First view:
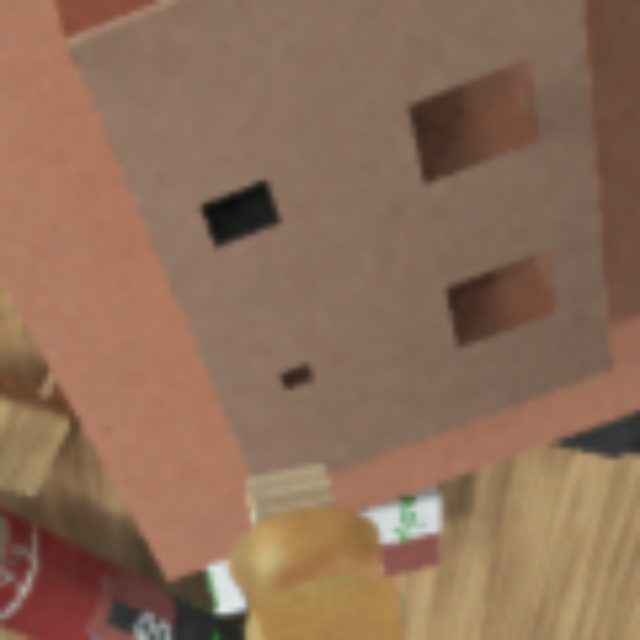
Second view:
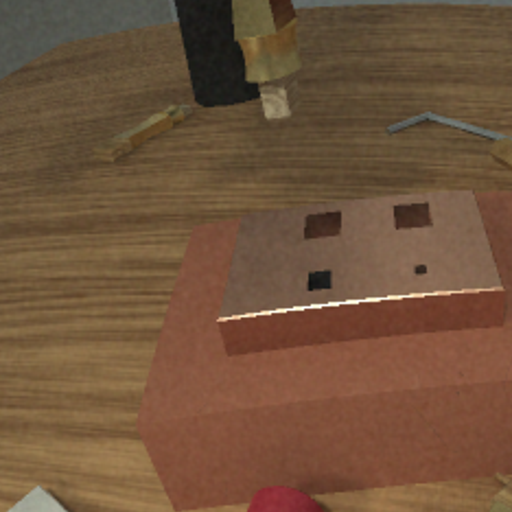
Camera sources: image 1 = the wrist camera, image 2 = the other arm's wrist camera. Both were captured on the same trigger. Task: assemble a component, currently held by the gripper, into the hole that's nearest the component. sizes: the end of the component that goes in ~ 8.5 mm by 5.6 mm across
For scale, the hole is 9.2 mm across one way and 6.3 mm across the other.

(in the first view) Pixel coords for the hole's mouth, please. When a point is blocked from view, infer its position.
[240, 214]

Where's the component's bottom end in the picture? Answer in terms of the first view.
[286, 489]

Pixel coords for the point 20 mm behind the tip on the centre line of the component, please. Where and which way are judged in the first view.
[325, 621]

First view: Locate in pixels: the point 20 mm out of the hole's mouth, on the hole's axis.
[273, 314]

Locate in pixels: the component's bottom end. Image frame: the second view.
[283, 111]

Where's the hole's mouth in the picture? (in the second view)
[319, 280]

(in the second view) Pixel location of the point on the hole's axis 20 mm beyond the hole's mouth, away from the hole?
[309, 213]

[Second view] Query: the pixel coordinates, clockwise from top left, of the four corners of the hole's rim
[308, 272], [331, 269], [331, 288], [307, 291]

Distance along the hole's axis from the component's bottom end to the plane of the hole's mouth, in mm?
49 mm

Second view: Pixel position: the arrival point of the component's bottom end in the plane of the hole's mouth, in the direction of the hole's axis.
[312, 290]

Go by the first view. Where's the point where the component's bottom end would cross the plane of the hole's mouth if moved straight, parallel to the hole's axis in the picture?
[202, 215]

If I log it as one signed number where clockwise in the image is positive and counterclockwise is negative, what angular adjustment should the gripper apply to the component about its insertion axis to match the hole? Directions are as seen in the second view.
-12°

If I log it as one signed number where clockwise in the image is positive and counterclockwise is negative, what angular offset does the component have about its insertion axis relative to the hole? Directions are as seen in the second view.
12°

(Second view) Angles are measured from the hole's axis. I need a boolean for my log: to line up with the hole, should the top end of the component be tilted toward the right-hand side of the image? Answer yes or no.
yes

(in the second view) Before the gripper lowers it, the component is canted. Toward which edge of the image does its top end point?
Left

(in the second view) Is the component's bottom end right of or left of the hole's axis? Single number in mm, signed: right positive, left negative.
-2

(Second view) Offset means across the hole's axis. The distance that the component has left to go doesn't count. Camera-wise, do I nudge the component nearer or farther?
farther

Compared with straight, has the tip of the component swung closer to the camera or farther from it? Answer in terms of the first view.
farther

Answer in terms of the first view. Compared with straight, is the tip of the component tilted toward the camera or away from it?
The tip is tilted 3° away from the camera.
